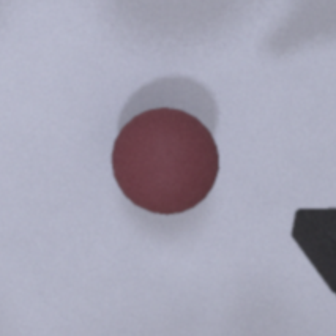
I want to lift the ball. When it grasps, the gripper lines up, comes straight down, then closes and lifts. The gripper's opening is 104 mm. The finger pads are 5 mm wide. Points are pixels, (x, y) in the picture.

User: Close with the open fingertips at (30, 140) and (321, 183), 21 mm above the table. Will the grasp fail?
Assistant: No
